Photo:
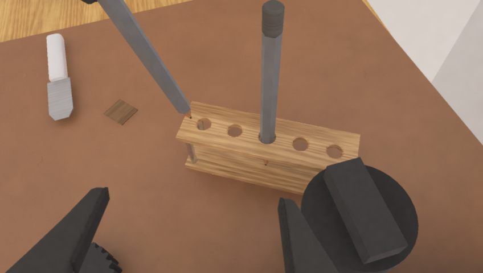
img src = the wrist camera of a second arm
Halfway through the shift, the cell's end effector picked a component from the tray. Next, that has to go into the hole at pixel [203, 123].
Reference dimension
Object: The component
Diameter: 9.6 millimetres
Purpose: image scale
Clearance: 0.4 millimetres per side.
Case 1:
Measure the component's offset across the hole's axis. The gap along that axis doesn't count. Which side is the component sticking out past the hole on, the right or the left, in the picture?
left

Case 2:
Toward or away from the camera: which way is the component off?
Away from the camera

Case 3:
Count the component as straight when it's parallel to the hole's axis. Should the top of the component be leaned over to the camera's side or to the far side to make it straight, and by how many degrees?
To the far side, 5 degrees.

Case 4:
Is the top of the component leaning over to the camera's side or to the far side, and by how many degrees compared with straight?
To the camera's side, 5 degrees.

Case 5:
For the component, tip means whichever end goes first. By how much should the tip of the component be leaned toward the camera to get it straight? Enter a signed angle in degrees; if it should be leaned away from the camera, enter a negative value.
5°

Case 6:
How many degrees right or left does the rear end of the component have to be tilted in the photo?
11° right.

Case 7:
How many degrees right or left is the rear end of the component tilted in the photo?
11° left.
